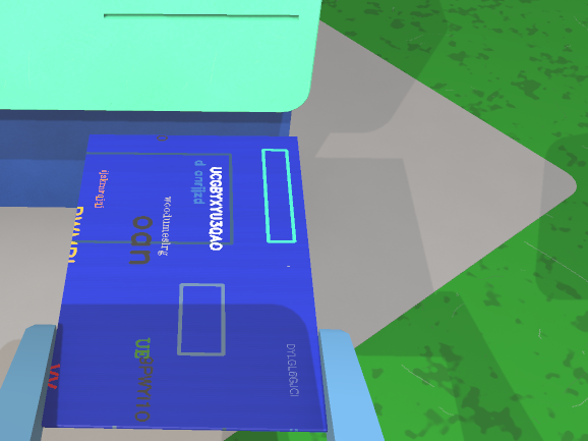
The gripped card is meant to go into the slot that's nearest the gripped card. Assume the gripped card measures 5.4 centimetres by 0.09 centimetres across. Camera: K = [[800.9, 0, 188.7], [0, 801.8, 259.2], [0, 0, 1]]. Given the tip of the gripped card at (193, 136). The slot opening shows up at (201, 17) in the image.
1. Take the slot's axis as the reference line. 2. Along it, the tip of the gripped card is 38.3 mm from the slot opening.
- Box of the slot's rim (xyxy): [105, 13, 296, 20]
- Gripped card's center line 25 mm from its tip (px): (191, 203)
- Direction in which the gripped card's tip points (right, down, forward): [0.02, -0.74, 0.67]
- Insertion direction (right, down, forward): [0.03, -0.74, 0.67]
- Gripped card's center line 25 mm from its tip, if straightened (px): (190, 203)
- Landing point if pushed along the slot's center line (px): (196, 52)

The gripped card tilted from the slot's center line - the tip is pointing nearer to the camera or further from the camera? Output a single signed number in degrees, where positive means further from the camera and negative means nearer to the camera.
0.0

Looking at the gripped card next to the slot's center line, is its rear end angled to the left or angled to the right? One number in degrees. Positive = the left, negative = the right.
-0.1

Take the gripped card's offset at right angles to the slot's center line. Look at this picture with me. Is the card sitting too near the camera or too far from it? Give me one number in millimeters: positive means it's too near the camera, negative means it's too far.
-11.5 mm
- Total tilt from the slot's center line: 0.1°
